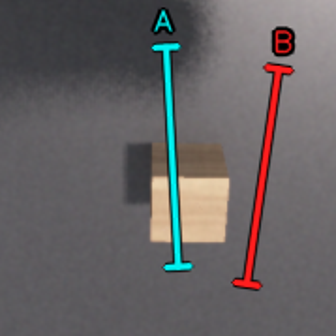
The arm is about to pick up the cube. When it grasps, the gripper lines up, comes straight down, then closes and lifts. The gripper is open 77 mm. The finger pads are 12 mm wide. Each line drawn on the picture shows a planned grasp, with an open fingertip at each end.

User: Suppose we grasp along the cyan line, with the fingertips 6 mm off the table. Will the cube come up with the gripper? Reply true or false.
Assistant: true
